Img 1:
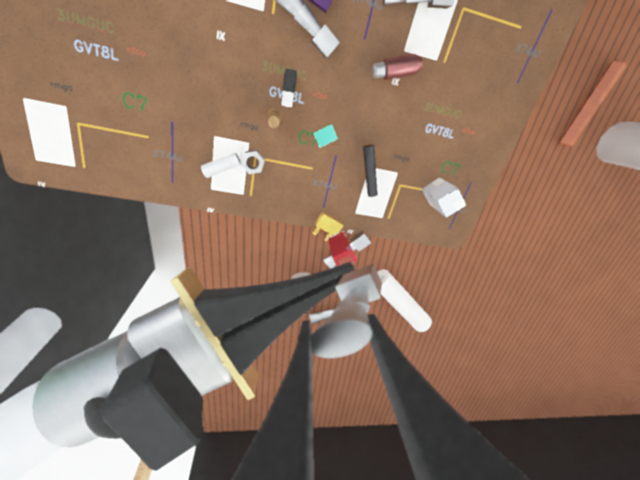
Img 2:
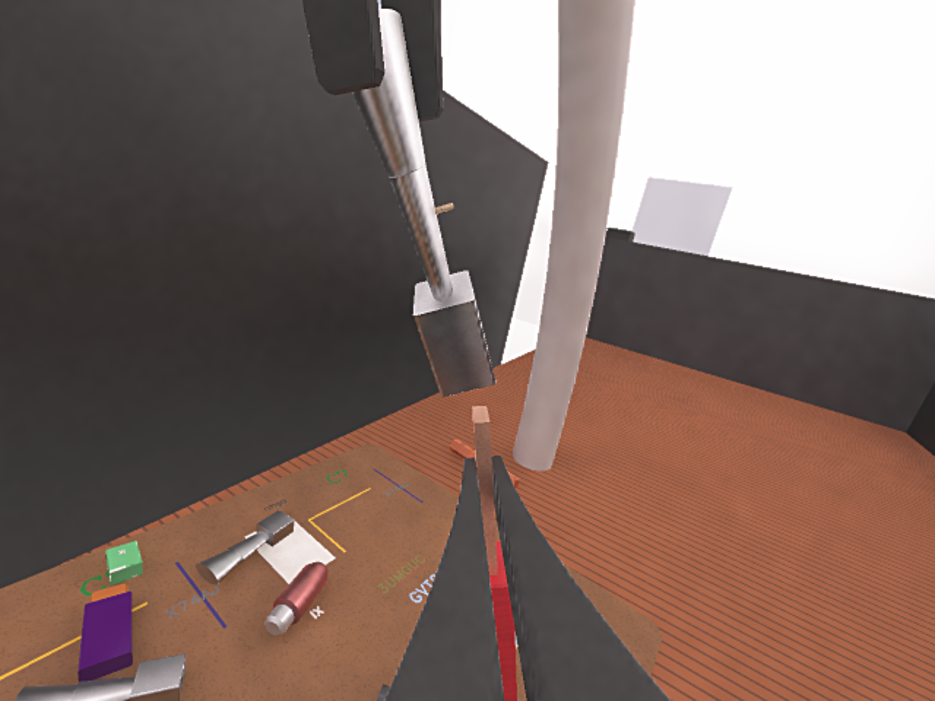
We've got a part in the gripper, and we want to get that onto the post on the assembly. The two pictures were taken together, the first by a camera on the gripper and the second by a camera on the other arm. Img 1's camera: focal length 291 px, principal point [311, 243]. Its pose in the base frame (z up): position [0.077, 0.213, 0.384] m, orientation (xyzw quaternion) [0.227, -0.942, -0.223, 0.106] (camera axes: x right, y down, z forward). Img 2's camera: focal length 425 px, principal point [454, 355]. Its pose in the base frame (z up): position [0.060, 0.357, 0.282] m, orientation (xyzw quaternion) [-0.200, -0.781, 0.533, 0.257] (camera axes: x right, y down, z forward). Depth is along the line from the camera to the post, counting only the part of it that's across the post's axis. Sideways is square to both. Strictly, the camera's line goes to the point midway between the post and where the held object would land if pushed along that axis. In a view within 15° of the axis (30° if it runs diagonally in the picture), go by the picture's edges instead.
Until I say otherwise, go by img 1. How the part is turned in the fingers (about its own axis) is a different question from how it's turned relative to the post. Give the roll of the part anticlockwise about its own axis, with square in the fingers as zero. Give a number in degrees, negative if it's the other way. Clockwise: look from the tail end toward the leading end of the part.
20

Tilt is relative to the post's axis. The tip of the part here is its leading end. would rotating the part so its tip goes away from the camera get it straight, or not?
no

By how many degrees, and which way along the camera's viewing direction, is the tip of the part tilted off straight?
10° away from the camera

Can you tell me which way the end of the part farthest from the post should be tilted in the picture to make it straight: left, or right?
Right

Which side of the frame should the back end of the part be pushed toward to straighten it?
Right

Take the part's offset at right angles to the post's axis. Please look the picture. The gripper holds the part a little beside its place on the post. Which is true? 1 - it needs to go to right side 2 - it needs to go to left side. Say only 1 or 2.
2
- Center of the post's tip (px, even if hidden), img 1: [353, 281]
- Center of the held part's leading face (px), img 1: [362, 279]
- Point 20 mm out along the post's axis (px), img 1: [358, 295]
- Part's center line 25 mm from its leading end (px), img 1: [356, 294]
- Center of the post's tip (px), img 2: [480, 413]
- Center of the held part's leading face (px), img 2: [465, 370]
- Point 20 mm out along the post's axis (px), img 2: [476, 337]
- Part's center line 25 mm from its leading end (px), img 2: [439, 280]
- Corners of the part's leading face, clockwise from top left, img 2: [439, 357], [487, 345], [496, 384], [441, 398]
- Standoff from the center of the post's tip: 10.0 mm
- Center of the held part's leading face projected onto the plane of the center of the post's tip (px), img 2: [468, 405]
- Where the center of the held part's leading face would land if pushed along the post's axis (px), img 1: [359, 273]
